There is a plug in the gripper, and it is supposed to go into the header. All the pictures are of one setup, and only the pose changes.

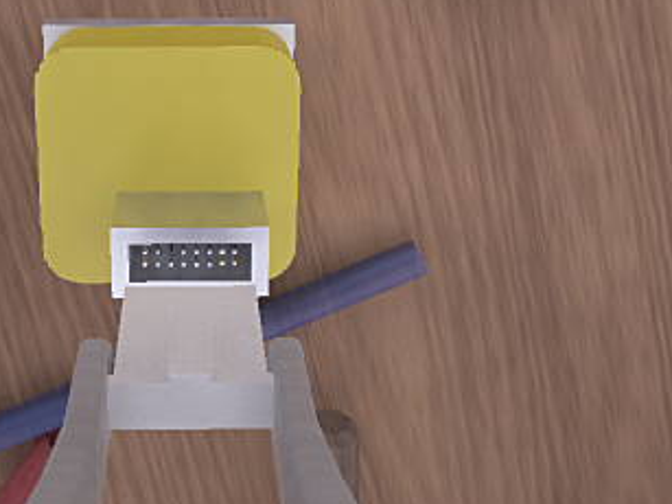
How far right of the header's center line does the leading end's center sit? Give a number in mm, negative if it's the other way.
0.0
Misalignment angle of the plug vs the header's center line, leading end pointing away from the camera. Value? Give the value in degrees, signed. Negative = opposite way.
0
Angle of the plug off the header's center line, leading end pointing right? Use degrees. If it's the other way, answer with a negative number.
0
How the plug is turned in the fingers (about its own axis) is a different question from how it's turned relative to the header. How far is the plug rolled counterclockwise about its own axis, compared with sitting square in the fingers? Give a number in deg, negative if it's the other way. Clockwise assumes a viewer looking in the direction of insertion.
0
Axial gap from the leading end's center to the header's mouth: 13.2 mm

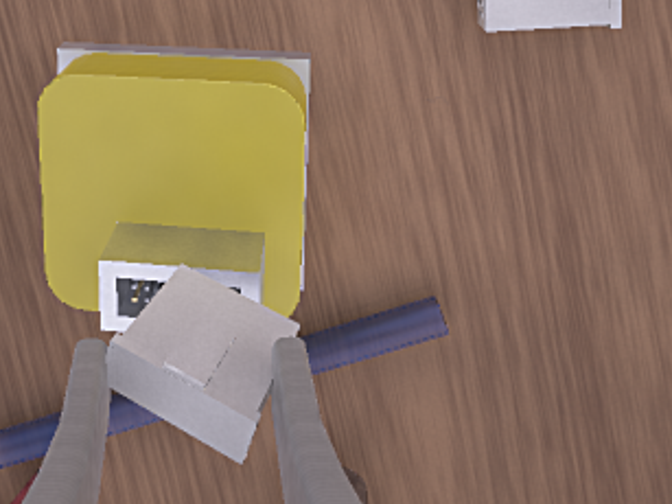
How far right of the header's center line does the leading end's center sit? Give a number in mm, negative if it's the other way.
10.2
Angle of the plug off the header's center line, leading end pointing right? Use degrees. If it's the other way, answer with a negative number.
14
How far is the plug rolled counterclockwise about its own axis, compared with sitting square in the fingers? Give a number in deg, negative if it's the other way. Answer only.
-16
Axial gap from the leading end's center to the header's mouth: 7.4 mm

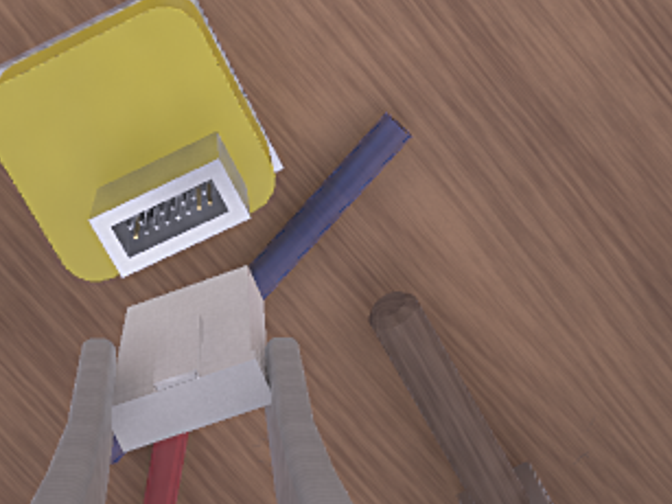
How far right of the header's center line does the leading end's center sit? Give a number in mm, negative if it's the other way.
5.3
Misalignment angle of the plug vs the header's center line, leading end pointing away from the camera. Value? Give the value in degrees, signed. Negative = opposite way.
-1
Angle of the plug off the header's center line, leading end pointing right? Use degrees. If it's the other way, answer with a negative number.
2
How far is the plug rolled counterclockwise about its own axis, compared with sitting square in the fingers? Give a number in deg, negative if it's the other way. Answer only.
23
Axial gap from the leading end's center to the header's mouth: 26.8 mm

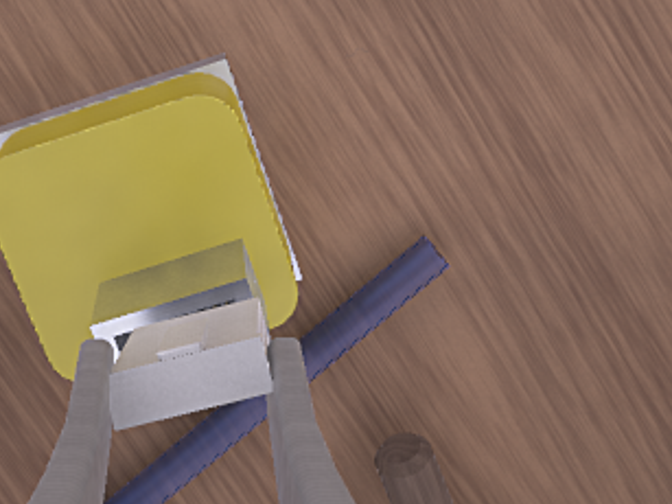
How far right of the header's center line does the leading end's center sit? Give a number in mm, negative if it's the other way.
3.8
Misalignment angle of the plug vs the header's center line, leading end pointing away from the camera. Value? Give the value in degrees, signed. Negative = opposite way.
18
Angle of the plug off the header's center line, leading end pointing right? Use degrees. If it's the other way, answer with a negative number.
5
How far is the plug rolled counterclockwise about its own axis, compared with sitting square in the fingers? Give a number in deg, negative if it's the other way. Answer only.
14
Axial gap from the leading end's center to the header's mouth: 4.8 mm

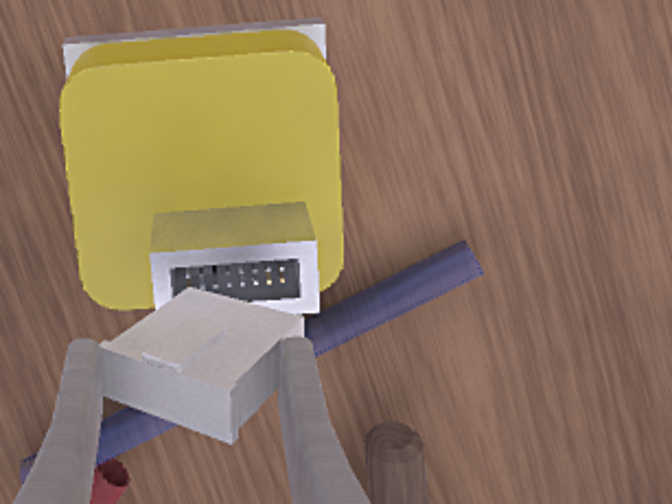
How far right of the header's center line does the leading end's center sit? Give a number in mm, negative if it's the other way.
1.0
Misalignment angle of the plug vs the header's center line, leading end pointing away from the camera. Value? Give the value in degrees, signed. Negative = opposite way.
11
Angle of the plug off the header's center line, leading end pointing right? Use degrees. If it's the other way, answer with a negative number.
33
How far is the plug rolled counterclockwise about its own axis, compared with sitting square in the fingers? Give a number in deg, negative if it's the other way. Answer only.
2
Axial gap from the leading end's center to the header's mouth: 8.1 mm
